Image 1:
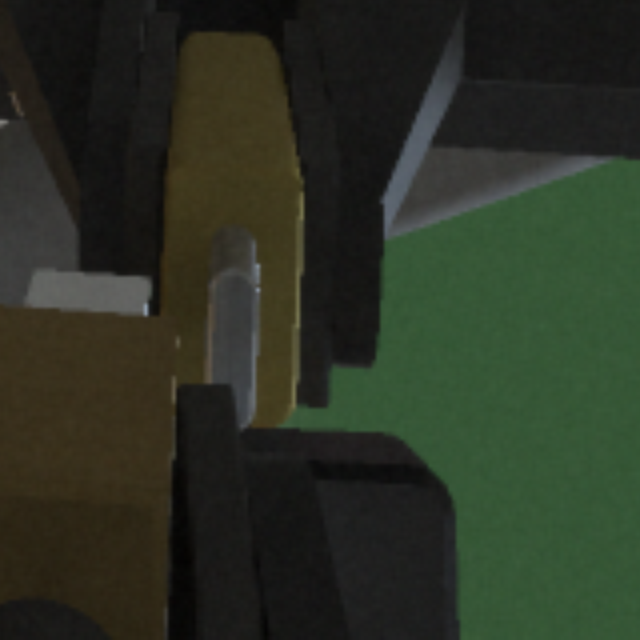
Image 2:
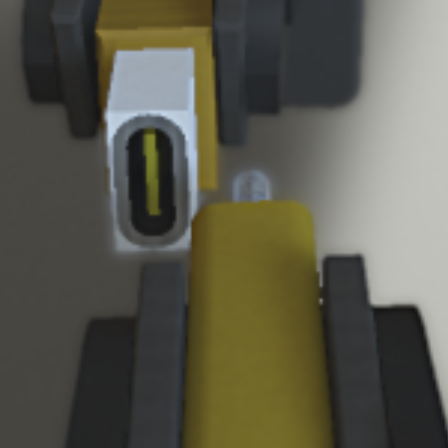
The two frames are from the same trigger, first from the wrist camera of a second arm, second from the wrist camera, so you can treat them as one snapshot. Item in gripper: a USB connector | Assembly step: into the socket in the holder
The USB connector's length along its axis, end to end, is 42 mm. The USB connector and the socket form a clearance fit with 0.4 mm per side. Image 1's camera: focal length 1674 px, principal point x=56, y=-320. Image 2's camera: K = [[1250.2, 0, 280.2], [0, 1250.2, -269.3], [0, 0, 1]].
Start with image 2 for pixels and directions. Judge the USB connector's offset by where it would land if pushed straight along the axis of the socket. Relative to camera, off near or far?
Far
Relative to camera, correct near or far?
Near
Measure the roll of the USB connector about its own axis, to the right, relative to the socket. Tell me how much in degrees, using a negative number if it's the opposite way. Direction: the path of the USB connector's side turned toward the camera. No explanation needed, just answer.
0
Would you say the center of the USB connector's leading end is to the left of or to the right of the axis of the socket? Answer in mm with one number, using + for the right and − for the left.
7
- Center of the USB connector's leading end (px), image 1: x=232, y=352
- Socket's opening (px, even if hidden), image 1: x=88, y=389
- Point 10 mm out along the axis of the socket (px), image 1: x=101, y=310
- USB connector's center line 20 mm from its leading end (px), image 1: x=228, y=219
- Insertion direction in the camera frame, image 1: [-0.09, 0.01, -1.00]
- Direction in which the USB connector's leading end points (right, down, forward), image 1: [-0.09, 0.01, -1.00]
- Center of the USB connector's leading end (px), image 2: x=252, y=218
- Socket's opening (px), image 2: x=151, y=182
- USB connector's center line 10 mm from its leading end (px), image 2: x=255, y=327
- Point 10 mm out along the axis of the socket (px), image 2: x=141, y=283
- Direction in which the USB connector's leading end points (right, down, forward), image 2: [-0.04, -0.29, 0.96]
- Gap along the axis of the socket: 3 mm
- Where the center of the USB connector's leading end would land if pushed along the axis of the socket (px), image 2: x=252, y=193
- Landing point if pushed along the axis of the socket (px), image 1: x=232, y=375
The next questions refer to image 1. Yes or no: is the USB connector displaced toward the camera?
Yes
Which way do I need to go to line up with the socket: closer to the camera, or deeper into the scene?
Deeper into the scene.
